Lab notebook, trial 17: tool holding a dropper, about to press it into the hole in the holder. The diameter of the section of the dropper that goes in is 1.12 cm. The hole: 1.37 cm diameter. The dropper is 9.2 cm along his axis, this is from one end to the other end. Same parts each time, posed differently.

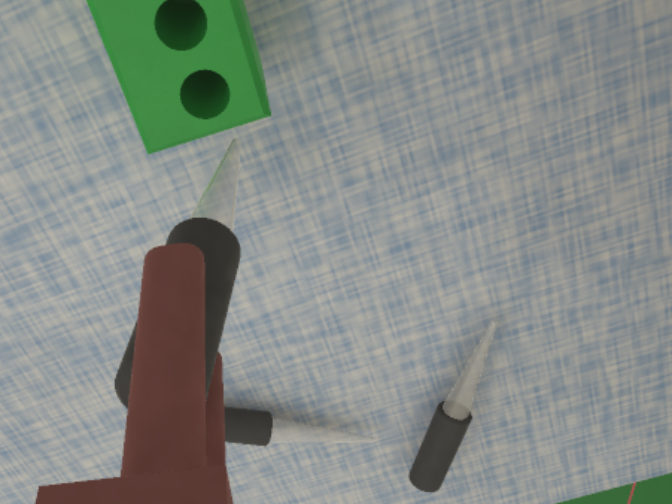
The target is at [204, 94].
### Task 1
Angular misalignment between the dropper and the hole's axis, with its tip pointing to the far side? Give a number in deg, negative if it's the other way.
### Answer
-3
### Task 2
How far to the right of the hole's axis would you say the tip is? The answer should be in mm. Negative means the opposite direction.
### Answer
+7.6
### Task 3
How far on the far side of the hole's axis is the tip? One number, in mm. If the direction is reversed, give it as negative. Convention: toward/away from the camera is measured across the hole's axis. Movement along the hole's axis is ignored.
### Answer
+3.5
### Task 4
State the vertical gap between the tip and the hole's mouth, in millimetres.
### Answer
25.2

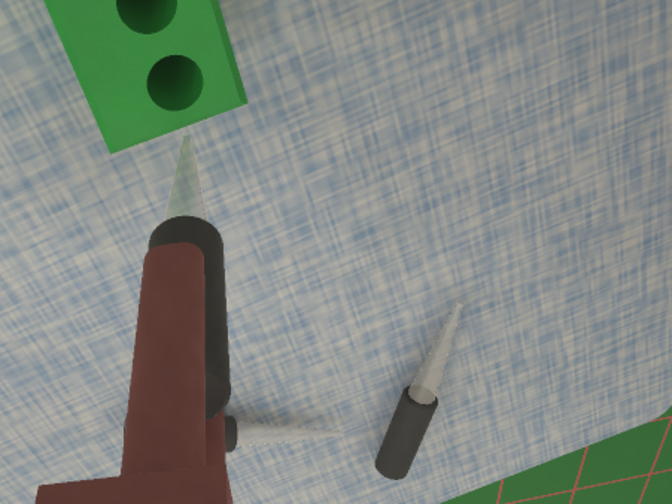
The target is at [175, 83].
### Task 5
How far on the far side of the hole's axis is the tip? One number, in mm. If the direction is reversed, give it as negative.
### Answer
+14.1
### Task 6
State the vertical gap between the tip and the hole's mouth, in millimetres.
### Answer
0.8

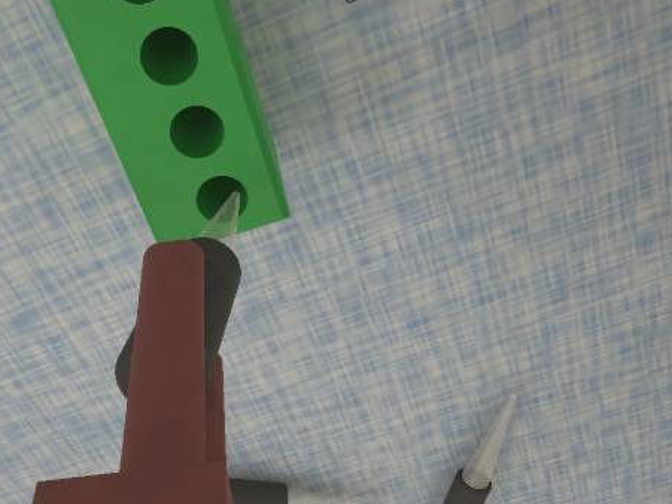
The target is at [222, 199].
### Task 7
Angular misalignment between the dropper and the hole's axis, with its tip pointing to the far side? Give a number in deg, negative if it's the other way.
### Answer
+9
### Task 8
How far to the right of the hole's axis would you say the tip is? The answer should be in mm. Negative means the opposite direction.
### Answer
+3.7
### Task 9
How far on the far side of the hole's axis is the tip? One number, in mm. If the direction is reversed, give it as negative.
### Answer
-1.6
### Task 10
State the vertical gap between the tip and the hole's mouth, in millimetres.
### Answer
1.6

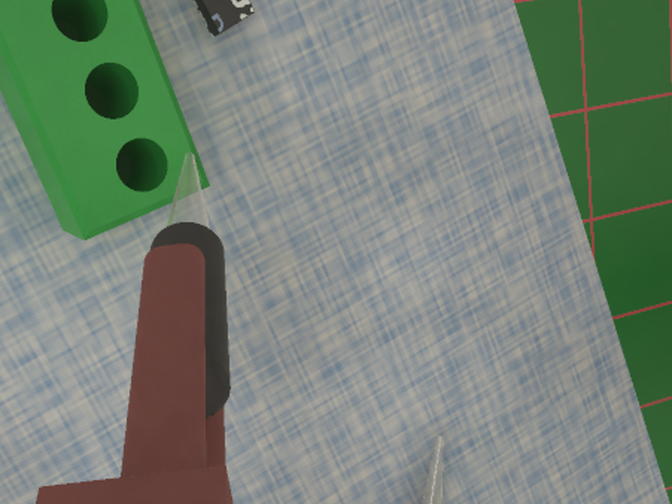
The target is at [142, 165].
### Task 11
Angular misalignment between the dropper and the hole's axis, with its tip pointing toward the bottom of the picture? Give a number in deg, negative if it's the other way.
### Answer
-26
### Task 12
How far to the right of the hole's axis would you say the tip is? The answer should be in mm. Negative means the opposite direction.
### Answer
+10.8
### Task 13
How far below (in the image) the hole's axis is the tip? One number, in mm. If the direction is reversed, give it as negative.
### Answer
-2.0
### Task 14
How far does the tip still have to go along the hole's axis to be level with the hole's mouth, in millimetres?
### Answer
Hard to tell when looking along the axis: probably 0 to 22 mm. A side view would settle it.

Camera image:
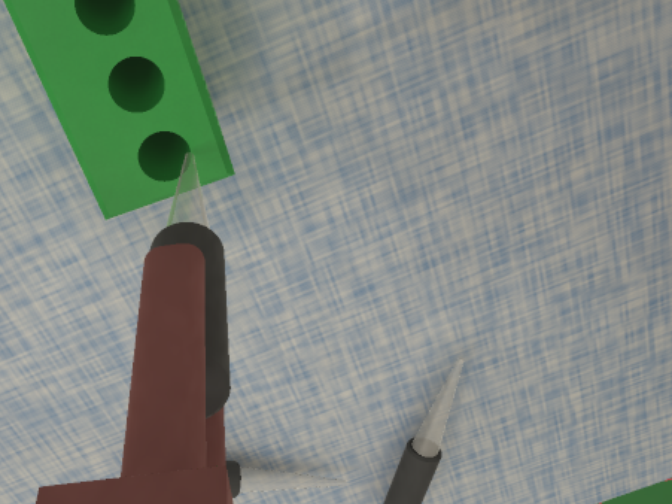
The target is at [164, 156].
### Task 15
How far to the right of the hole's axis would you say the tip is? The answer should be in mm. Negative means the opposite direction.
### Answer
+6.3
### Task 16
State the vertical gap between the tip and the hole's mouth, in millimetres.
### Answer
2.5

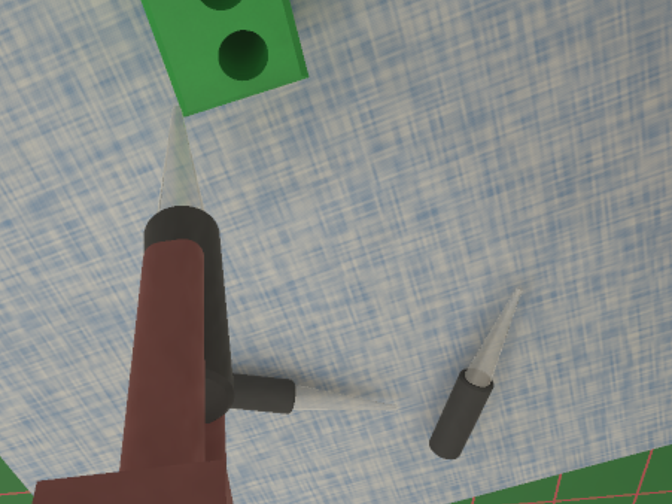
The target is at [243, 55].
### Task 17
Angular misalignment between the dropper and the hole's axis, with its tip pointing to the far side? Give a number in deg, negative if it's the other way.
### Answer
-8
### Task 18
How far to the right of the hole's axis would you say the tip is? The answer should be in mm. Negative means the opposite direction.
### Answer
-17.6
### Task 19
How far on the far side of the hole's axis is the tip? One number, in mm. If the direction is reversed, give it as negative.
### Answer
+2.2
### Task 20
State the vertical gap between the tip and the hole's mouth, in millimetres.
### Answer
29.2
